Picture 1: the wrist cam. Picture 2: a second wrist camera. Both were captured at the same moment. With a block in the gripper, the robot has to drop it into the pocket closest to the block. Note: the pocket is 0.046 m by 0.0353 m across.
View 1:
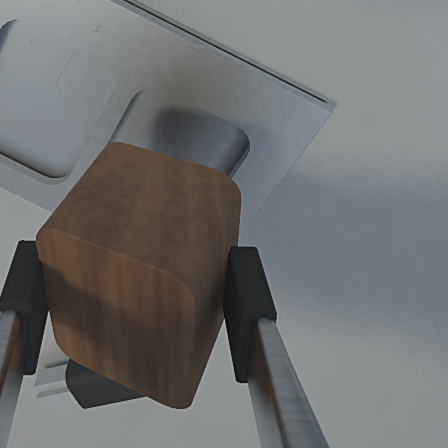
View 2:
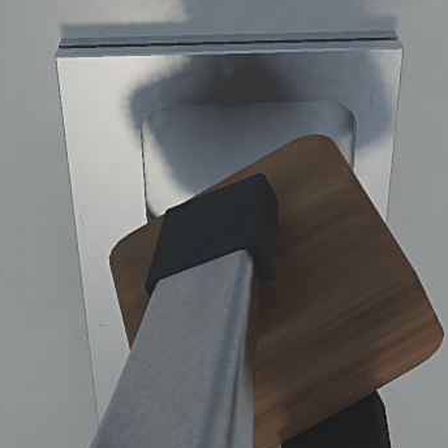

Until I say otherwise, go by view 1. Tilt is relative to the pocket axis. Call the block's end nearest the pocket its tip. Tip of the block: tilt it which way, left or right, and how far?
17° to the left
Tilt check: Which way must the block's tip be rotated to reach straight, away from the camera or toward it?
The tip must be rotated 11° away from the camera.
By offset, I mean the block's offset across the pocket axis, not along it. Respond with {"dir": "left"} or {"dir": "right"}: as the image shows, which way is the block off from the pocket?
{"dir": "right"}
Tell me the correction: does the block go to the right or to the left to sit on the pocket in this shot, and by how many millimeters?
To the left, 3.9 millimeters
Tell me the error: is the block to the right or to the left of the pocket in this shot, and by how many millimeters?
To the right, 3.9 millimeters
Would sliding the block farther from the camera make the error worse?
No
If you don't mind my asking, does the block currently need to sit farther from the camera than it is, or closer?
farther
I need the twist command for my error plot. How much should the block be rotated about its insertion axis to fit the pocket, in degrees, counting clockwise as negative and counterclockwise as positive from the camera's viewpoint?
-25°
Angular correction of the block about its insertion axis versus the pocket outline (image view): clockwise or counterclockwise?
clockwise
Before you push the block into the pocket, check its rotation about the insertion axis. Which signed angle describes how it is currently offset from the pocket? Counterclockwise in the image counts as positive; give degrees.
+25°
